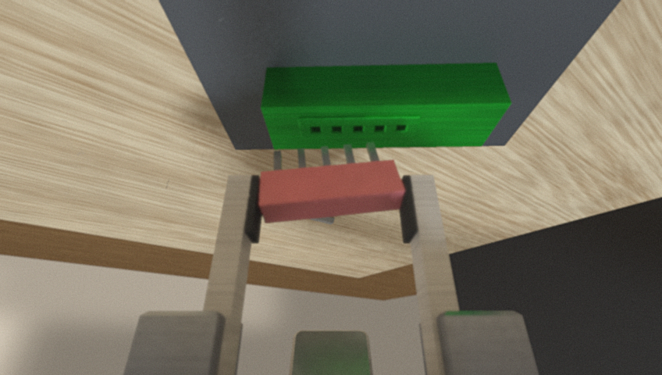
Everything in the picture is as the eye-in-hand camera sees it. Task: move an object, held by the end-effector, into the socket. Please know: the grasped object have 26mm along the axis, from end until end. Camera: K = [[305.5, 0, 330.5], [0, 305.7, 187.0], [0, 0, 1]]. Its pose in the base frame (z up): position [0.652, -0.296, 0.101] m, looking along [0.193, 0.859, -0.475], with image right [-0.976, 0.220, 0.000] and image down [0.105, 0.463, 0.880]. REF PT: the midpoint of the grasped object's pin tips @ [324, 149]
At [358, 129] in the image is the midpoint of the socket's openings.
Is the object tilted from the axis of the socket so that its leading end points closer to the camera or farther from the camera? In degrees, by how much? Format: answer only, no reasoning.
Farther, 12.6°
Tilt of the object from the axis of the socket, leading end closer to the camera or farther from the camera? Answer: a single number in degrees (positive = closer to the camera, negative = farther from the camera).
-12.6
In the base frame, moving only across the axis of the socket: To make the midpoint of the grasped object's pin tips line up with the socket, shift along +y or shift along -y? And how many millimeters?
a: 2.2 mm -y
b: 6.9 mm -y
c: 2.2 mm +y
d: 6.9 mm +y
d
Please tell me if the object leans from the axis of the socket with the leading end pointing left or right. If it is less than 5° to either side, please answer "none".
Left
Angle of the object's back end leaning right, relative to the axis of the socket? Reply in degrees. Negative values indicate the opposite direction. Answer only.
7.3
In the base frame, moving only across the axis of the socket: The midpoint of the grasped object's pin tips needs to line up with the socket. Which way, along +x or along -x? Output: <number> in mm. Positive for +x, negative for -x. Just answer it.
-11.5
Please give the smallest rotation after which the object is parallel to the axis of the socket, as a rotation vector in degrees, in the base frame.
[-11, 9, 0]
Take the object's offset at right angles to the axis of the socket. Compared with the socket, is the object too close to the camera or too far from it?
Too close
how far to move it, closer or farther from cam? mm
farther, 4.8 mm
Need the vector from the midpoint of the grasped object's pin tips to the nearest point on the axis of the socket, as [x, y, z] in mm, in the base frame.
[-11.5, 6.9, 0.0]
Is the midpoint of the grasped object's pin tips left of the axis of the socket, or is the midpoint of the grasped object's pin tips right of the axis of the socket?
Left
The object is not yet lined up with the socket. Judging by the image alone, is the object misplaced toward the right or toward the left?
Toward the left
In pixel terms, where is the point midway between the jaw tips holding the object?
[330, 182]
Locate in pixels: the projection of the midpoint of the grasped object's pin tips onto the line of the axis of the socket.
[360, 156]
